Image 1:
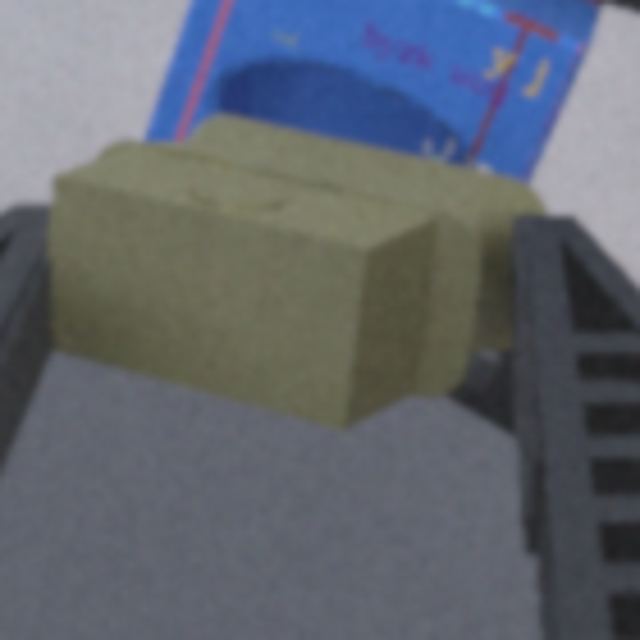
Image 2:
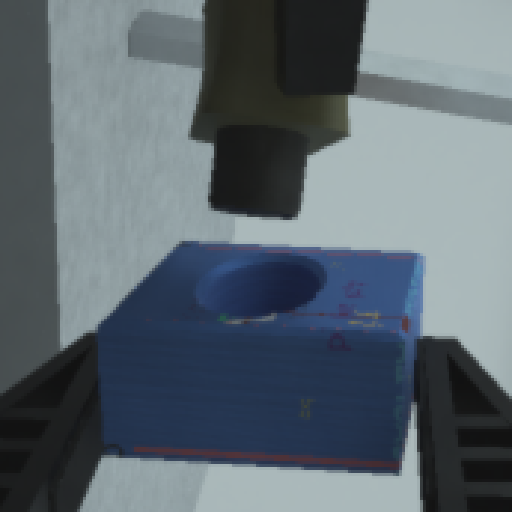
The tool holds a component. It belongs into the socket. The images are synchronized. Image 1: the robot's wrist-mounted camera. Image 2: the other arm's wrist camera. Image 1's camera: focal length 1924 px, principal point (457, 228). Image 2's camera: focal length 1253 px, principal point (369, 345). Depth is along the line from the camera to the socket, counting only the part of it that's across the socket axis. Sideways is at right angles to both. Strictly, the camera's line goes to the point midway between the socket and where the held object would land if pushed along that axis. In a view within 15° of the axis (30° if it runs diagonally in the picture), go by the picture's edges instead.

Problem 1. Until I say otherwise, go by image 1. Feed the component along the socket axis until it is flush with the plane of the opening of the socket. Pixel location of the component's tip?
(415, 175)

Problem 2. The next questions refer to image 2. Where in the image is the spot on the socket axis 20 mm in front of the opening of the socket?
(262, 119)

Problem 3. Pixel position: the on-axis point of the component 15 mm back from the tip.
(268, 83)

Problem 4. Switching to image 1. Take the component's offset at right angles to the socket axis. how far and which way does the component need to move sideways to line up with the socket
7.4 mm left

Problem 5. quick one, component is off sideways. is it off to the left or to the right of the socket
to the right

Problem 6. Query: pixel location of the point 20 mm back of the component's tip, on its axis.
(299, 255)

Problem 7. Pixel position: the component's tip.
(396, 213)

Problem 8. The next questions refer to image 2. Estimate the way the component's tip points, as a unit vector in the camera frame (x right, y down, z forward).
[-0.12, 0.99, 0.05]

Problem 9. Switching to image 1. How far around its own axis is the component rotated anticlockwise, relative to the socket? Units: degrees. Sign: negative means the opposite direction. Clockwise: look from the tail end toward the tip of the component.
+16

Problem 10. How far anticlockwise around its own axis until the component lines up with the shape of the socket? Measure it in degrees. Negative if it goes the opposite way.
-16

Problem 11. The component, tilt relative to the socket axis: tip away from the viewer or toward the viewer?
Away

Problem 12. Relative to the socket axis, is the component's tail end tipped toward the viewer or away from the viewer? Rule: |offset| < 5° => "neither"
neither

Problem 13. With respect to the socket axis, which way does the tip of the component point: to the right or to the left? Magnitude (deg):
17° right

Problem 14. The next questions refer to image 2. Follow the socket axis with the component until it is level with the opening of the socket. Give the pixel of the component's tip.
(253, 299)

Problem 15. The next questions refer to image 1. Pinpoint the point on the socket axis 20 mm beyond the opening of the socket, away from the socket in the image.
(298, 222)

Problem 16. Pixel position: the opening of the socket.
(344, 147)

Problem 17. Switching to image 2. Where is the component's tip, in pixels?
(253, 213)

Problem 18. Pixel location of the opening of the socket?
(263, 281)

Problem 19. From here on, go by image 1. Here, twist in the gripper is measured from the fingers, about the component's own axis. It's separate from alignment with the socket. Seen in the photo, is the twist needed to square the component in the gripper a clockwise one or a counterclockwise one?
It's a counterclockwise twist.

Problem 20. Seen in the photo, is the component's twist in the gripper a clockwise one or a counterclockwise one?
It's a clockwise twist.

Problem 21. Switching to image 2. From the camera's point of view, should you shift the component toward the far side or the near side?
The far side
